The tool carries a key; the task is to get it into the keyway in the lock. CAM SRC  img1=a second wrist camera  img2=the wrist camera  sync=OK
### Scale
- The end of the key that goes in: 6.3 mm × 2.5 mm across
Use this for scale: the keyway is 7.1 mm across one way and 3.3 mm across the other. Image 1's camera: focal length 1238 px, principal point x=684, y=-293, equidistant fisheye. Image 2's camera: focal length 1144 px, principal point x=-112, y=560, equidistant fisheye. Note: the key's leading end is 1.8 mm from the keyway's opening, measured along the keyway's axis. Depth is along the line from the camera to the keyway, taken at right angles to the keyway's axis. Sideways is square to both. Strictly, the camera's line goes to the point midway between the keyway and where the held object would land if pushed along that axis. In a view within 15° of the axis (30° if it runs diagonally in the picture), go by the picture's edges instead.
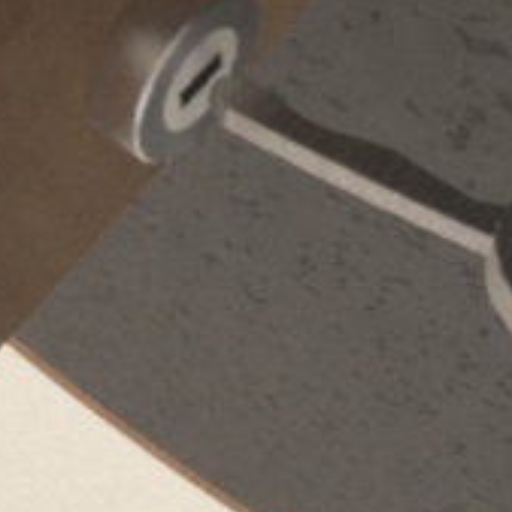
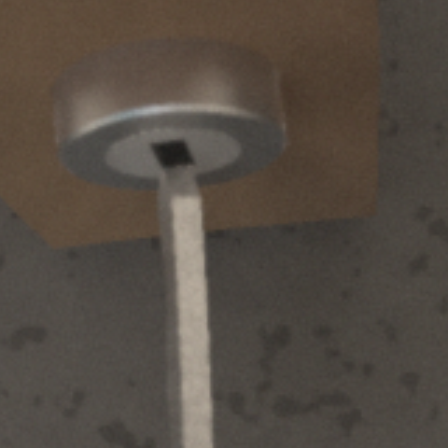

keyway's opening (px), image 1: x=200, y=79
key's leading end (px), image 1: x=214, y=88
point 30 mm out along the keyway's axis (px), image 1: x=453, y=233
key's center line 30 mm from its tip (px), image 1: x=483, y=221
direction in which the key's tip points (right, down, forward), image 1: [-0.92, -0.39, 0.06]
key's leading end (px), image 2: x=175, y=171
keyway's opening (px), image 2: x=173, y=154
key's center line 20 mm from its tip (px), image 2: x=187, y=393
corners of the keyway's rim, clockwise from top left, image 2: x=148, y=142, x=184, y=138, x=196, y=164, x=162, y=168
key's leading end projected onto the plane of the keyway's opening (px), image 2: x=173, y=153
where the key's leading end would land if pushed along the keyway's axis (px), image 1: x=200, y=79
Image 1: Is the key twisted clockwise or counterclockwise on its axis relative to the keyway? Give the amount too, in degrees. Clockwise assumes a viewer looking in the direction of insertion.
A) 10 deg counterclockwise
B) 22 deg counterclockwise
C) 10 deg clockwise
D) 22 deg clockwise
D
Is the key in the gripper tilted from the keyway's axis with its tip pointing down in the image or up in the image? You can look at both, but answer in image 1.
down
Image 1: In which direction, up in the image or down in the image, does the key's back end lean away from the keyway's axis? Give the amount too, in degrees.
up, 5 deg
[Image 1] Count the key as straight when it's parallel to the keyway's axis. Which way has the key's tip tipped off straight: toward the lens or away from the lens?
Toward the lens, by 5°.
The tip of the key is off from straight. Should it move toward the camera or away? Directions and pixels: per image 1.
away
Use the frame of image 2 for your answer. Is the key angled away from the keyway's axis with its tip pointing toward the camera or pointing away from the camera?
toward
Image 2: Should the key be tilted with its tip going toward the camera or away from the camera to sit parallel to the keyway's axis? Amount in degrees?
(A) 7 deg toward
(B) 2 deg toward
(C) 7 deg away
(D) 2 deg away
C
